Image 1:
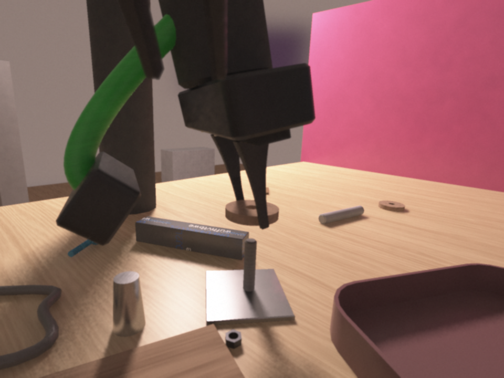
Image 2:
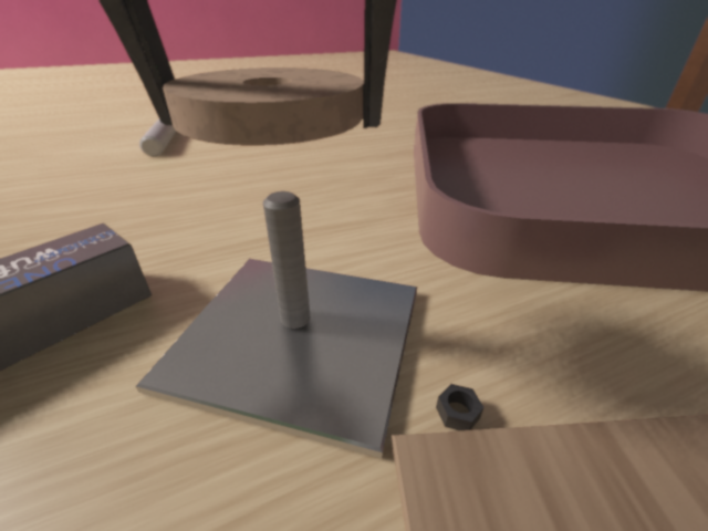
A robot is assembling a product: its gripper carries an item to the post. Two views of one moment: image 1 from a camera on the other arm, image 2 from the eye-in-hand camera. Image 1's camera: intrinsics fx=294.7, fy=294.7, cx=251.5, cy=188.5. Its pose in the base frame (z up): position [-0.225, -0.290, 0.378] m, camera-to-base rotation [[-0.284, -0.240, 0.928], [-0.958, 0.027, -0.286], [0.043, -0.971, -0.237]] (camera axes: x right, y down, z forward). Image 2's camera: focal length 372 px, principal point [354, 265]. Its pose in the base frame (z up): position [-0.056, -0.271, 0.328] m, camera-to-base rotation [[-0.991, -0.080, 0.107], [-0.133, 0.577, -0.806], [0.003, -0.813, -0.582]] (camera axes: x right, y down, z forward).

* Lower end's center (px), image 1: [251, 216]
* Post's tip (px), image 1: [250, 240]
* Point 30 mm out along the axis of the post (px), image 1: [252, 201]
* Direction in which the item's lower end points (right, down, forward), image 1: [-0.05, 0.97, 0.24]
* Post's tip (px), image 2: [281, 196]
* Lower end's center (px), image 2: [271, 117]
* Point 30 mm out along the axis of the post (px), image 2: [264, 58]
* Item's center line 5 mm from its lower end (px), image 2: [268, 92]
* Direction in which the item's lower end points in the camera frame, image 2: [-0.01, 0.82, 0.58]
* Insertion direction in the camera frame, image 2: [0.00, 0.81, 0.58]
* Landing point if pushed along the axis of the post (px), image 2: [281, 197]
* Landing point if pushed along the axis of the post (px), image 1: [250, 240]
